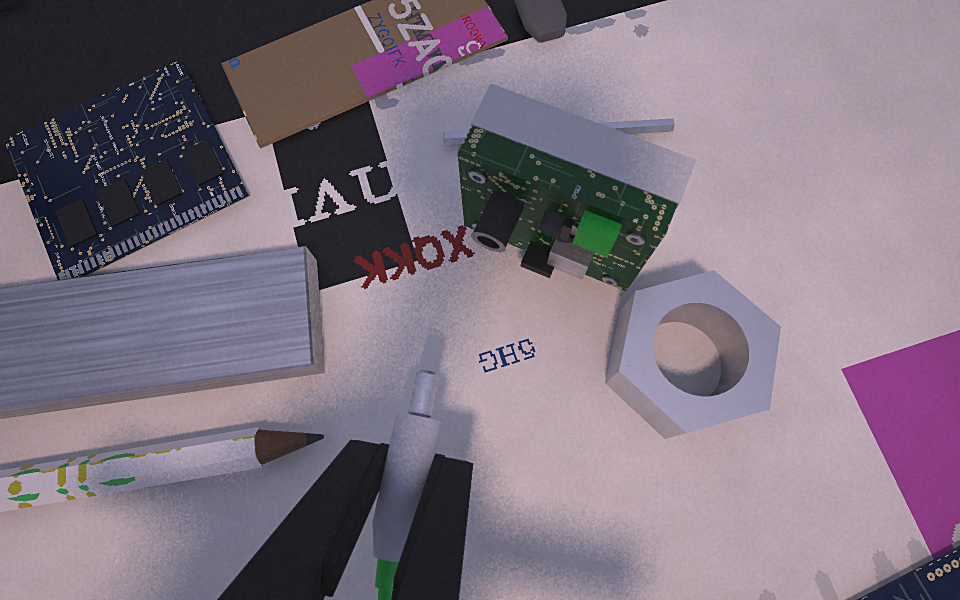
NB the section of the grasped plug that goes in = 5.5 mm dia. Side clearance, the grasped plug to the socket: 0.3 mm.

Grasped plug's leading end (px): [428, 371]
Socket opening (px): [488, 242]
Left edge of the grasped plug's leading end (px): [420, 370]
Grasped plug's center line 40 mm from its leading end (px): [391, 548]
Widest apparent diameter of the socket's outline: 25 px
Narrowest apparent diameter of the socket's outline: 8 px
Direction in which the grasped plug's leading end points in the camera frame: [0.18, -0.95, 0.27]
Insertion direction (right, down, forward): [0.40, -0.88, 0.26]
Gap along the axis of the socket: 34.1 mm
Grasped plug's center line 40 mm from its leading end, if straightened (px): [351, 535]
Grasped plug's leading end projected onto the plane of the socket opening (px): [486, 248]

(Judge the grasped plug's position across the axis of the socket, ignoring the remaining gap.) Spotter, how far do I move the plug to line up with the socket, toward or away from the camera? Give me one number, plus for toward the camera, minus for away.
+4.9 mm

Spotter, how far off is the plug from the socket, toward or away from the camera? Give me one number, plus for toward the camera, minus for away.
-4.9 mm

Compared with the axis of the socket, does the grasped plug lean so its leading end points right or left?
Left

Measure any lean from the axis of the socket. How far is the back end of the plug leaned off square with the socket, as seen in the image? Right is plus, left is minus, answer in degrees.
13.1°
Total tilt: 13.2°
